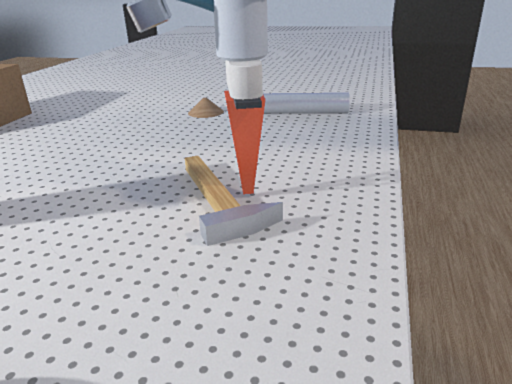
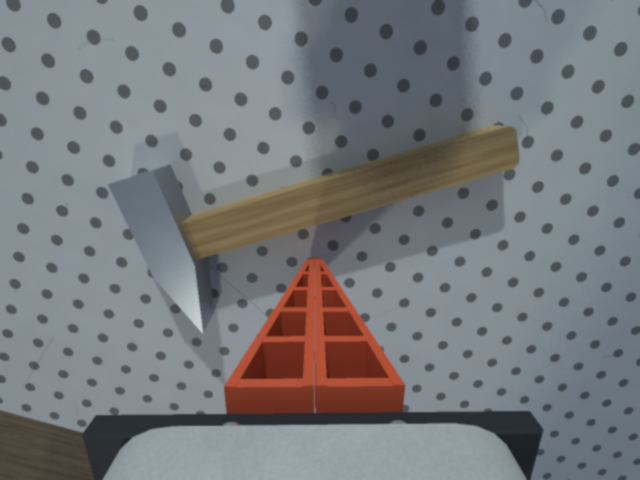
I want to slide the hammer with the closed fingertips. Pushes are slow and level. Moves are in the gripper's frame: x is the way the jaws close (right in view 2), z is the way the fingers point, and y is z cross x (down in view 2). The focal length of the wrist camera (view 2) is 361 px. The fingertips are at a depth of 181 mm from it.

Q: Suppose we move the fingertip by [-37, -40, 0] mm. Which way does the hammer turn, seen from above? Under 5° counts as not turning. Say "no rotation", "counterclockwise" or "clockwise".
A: counterclockwise

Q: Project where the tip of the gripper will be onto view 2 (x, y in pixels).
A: [235, 188]
